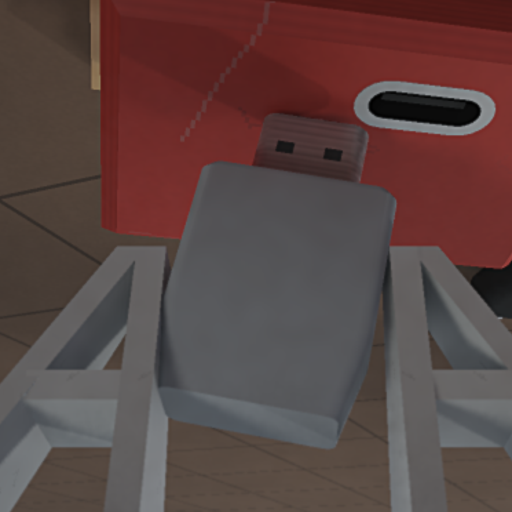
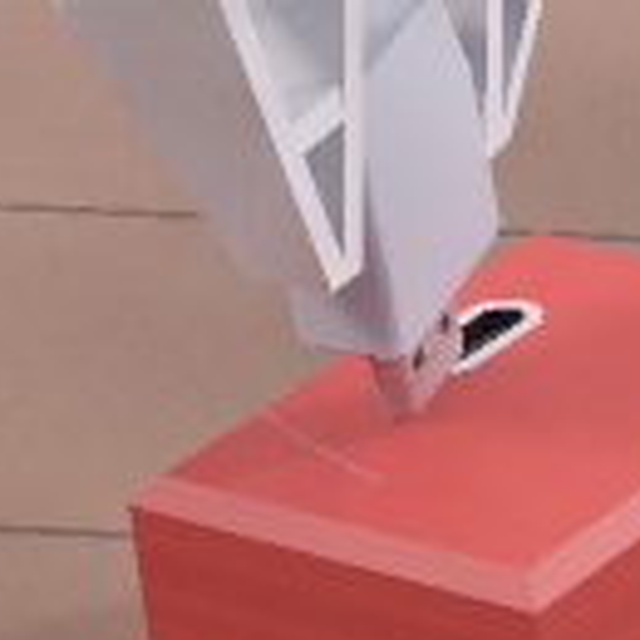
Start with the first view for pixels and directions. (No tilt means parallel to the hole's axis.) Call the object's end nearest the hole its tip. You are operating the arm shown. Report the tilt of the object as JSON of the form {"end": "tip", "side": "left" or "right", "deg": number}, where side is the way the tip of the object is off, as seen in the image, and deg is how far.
{"end": "tip", "side": "right", "deg": 11}

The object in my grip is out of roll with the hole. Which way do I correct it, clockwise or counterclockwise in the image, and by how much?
Clockwise, by 10°.

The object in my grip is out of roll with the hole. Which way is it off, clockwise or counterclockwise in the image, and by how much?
Counterclockwise, by 10°.

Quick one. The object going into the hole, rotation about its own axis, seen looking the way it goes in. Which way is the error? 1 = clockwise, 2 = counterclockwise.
2

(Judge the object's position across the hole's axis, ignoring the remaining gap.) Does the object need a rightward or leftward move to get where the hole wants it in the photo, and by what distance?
Rightward, 8 mm

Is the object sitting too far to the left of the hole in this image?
Yes
